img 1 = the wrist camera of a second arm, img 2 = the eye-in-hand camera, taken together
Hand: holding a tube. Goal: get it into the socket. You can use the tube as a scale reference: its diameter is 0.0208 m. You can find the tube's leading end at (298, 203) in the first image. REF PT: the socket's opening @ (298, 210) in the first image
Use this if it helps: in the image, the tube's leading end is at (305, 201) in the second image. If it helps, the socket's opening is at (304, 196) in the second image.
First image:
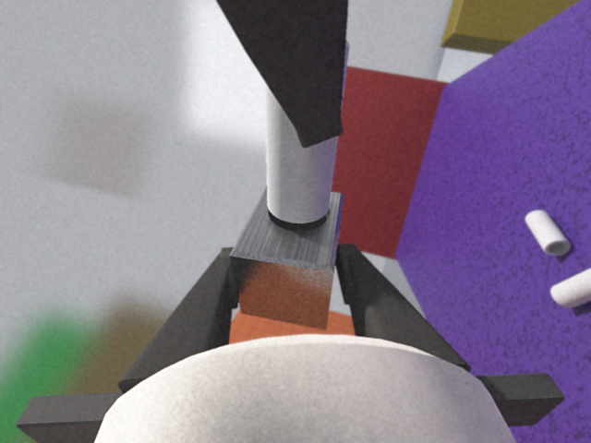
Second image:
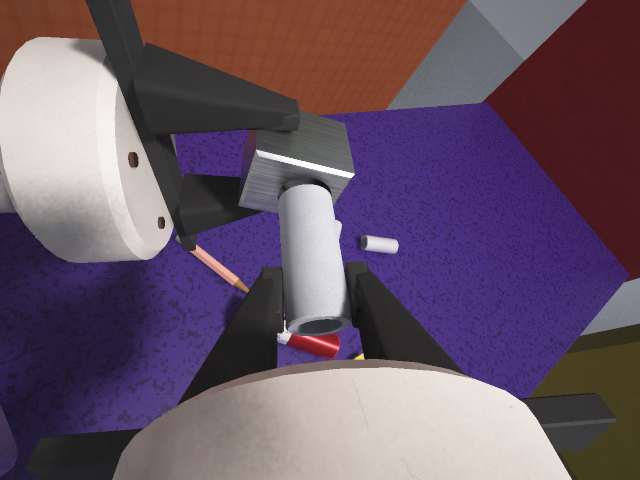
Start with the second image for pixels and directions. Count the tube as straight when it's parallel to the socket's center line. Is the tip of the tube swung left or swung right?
It's swung left.

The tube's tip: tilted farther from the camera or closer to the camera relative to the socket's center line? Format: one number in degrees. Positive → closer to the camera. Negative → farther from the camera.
3

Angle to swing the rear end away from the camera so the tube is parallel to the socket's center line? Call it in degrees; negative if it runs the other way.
-3
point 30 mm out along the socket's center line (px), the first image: (299, 128)
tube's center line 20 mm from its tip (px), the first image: (301, 149)
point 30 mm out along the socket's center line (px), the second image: (309, 262)
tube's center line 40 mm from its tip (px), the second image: (316, 298)
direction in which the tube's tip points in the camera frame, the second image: [-0.11, -0.83, 0.55]
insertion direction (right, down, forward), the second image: [-0.07, -0.81, 0.59]
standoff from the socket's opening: 2.8 mm
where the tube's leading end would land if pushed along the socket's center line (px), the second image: (304, 196)
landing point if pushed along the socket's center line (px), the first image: (298, 210)

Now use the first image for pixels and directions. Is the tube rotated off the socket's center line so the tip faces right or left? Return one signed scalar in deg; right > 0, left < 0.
-2

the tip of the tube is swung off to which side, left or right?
left
